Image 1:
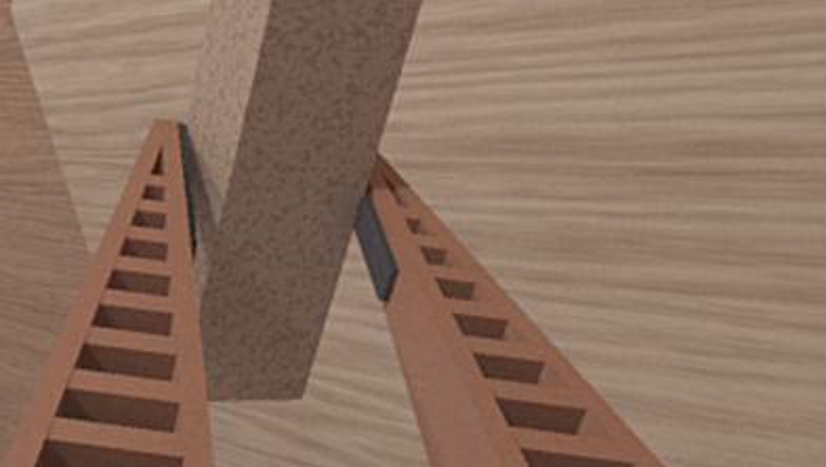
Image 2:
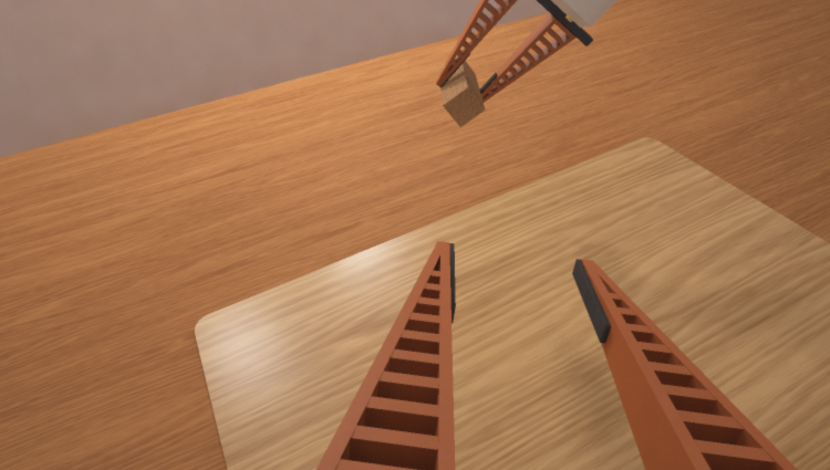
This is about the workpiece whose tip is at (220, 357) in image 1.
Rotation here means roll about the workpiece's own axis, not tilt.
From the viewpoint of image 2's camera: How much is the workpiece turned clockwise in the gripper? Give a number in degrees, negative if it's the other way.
13
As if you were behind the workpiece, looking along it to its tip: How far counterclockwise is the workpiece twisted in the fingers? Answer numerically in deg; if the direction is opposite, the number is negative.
13
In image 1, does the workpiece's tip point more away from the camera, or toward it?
away
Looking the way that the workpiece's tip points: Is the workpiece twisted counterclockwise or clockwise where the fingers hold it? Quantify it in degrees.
counterclockwise, 13°
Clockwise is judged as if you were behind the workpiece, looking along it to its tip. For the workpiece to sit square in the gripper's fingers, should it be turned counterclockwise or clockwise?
clockwise
